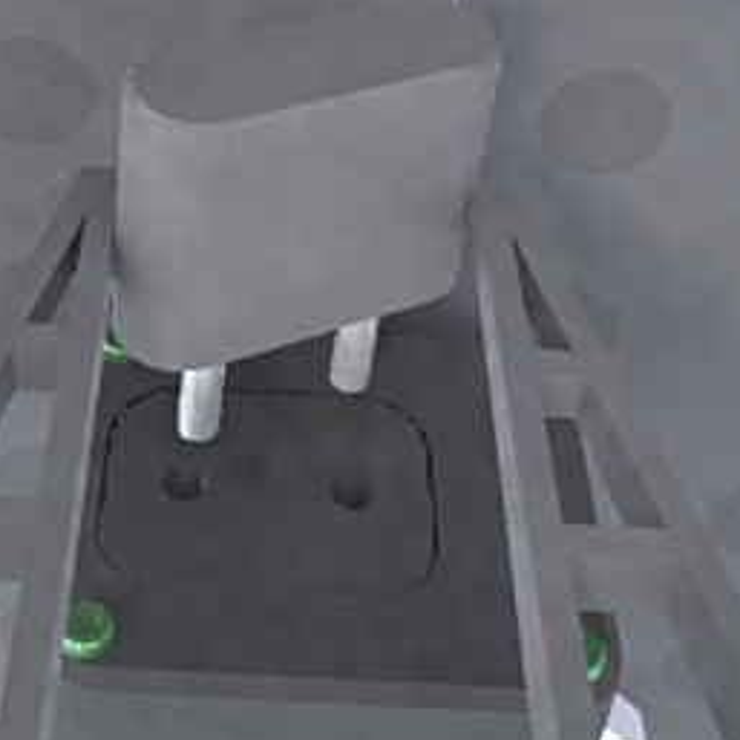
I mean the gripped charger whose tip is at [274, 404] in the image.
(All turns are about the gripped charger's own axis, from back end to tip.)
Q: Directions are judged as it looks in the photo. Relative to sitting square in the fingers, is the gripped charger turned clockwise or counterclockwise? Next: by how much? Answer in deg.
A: 28.4° counterclockwise
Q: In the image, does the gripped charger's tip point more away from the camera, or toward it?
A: Away
